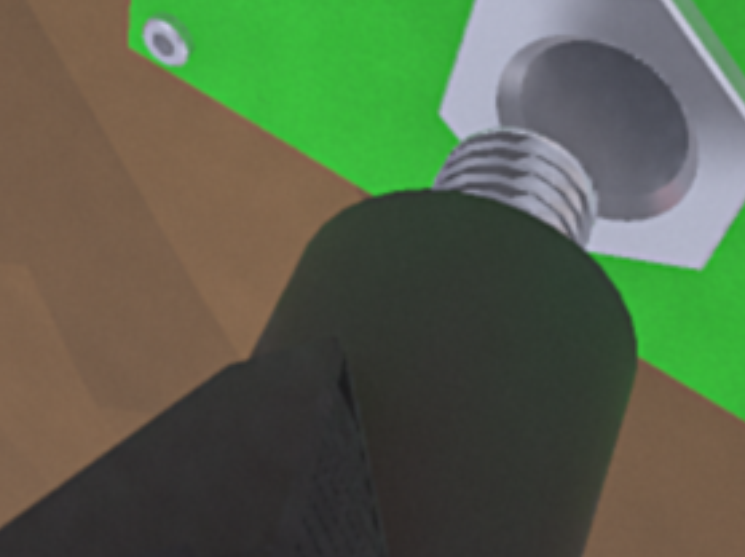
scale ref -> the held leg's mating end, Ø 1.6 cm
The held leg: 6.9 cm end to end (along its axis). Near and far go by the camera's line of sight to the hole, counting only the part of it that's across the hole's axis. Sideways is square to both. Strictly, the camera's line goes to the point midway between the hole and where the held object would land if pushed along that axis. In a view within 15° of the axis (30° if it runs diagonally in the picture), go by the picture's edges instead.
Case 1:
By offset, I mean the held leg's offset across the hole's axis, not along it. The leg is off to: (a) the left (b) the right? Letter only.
a

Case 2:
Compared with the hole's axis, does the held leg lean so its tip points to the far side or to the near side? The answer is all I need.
far side

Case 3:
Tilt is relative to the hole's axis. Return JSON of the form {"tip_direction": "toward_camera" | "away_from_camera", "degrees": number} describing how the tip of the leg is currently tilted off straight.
{"tip_direction": "away_from_camera", "degrees": 10}

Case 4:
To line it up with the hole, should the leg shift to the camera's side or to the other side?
the camera's side
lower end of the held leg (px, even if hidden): [518, 192]
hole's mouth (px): [594, 132]
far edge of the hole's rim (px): [556, 183]
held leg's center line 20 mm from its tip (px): [463, 330]
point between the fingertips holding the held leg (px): [364, 523]
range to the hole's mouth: 14.7 cm
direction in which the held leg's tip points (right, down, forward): [0.30, -0.75, 0.59]
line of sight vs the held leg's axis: 39°
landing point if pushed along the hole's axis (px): [537, 167]
